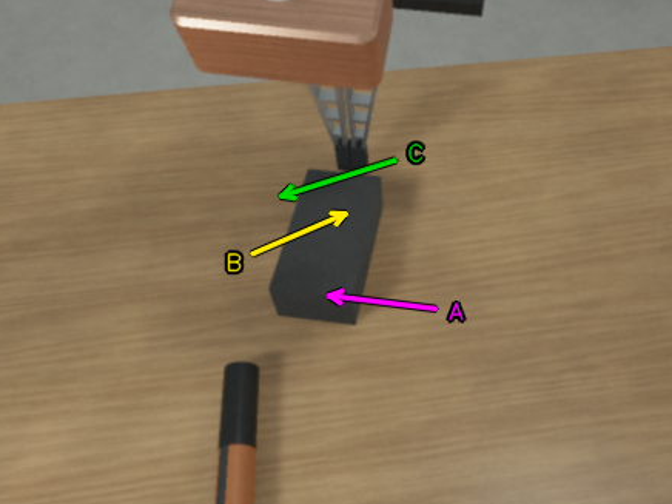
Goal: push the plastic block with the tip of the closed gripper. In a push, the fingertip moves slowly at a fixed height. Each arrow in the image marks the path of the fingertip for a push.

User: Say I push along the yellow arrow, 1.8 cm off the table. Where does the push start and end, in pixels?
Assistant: From [252, 253] to [345, 213]

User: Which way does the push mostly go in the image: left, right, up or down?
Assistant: right

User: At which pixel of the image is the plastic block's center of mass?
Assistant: [331, 244]

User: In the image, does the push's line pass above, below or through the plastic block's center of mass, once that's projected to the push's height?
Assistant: Above it

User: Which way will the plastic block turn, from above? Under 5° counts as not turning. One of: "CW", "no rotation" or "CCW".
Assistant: CW
